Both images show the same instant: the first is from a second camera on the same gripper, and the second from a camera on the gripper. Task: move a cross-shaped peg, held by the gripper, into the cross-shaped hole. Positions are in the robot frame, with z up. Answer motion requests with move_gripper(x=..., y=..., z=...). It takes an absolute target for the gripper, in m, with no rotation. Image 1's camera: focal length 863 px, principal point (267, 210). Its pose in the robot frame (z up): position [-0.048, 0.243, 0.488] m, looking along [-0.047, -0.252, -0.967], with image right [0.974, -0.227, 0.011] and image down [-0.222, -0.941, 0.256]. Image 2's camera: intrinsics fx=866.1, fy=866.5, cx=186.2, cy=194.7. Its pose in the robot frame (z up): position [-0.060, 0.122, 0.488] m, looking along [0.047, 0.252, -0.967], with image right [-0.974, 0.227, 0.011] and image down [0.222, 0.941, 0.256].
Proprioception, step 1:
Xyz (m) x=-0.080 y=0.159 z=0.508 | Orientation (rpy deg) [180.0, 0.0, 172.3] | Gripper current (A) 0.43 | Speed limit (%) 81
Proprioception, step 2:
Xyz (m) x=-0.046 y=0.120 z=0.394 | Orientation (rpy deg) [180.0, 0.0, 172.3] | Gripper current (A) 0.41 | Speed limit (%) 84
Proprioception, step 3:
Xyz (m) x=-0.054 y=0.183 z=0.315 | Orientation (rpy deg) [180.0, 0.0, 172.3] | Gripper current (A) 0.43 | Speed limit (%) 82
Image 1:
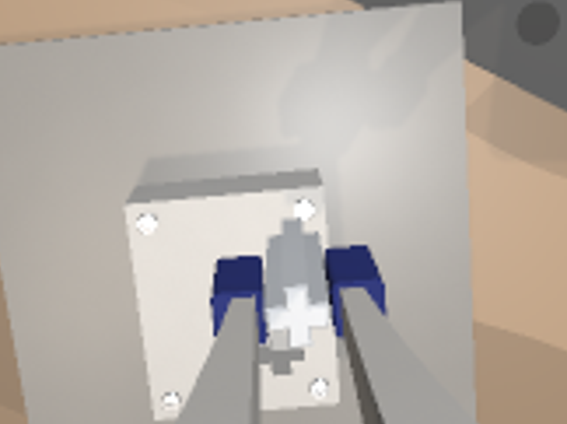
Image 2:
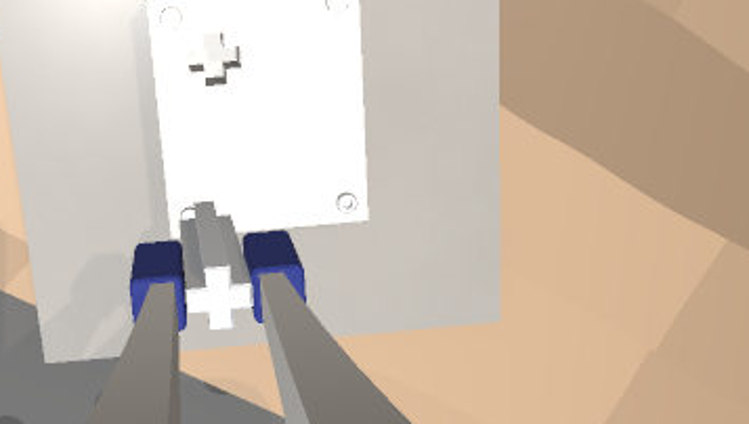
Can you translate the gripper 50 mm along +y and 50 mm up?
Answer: move_gripper(x=-0.054, y=0.233, z=0.365)
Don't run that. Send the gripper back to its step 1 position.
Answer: move_gripper(x=-0.080, y=0.159, z=0.508)
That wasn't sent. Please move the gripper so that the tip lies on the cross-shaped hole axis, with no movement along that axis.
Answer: move_gripper(x=-0.065, y=0.147, z=0.315)
